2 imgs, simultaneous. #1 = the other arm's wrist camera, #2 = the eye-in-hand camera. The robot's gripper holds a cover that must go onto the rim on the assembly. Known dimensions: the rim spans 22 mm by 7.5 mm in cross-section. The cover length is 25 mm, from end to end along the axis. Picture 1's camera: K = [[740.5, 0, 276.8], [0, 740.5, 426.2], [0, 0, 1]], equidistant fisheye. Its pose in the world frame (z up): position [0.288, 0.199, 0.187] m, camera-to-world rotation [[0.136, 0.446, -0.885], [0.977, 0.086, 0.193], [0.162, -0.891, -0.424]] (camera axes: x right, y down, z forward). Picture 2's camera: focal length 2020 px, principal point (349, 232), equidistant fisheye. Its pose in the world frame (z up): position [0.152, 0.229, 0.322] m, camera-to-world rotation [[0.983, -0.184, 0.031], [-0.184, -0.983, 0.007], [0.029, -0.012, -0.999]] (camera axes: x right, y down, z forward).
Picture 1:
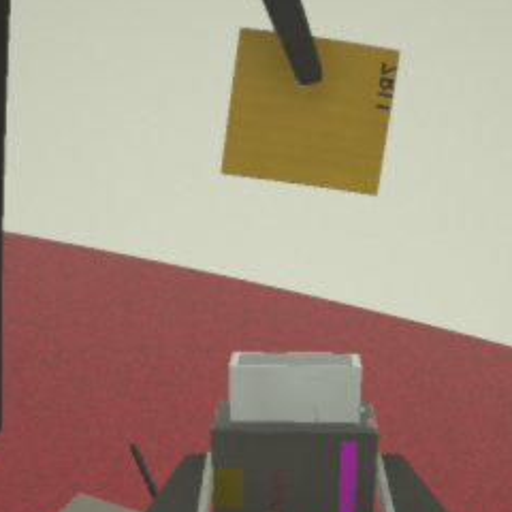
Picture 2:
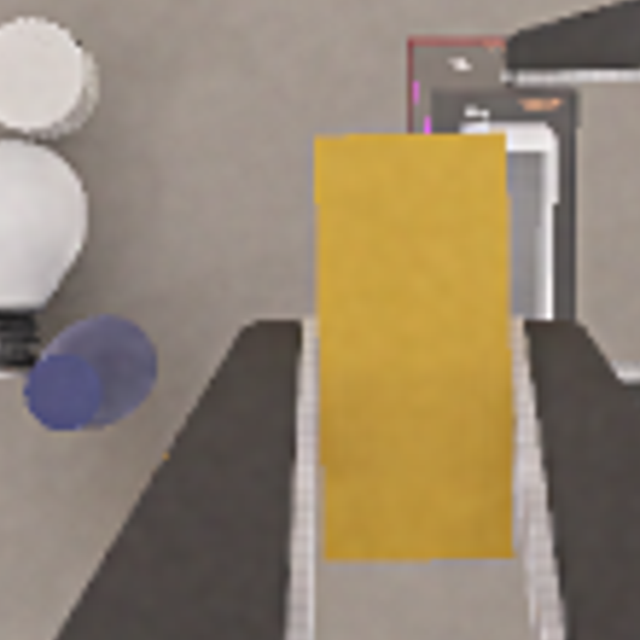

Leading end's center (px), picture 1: (298, 181)
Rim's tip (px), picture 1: (295, 359)
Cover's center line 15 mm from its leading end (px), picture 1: (311, 97)
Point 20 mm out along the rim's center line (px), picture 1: (296, 243)
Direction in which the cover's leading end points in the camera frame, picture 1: [-0.14, 0.91, 0.39]
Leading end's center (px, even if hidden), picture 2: (407, 323)
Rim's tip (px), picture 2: (511, 260)
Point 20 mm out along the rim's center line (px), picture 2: (529, 301)
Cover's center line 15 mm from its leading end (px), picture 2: (411, 337)
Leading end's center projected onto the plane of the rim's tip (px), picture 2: (400, 259)
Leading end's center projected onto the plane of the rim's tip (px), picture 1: (297, 343)

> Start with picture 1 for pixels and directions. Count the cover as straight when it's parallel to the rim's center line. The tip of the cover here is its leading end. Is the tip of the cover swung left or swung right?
It's swung left.

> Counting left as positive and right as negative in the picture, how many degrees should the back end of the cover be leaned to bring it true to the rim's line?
7.6°

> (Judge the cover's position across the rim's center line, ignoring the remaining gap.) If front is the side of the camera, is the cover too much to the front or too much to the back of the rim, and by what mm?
Too much to the back, 9.8 mm.

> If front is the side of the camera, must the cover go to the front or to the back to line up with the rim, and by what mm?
To the front, 9.8 mm.

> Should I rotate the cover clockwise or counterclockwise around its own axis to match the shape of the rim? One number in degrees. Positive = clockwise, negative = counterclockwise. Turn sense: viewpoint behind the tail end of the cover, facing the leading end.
1.0

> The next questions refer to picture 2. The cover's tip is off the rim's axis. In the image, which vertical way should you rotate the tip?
Up

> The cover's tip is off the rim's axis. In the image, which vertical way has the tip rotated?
Down
